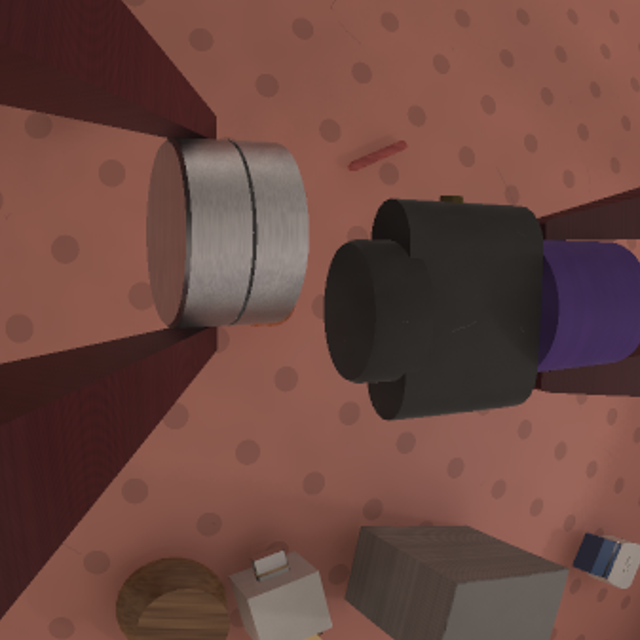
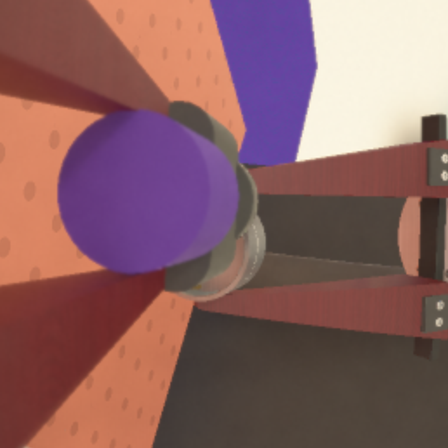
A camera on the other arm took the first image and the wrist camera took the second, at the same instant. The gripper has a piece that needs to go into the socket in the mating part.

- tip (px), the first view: [347, 311]
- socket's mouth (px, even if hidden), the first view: [269, 232]
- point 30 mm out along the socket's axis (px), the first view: [384, 232]
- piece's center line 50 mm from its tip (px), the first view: [529, 306]
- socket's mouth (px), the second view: [196, 247]
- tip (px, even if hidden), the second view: [212, 200]
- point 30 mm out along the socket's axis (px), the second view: [162, 254]
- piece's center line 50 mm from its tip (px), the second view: [169, 195]
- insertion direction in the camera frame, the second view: [0.28, 0.01, 0.96]
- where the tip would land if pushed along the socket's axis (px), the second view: [225, 200]
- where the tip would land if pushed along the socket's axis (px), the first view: [289, 315]
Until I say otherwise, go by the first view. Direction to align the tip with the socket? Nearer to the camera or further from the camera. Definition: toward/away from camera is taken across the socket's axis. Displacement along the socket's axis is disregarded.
further
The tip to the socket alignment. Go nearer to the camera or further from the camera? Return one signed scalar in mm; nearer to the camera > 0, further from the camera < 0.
-9
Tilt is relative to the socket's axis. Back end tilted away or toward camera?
toward
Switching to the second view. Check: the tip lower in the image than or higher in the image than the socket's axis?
higher
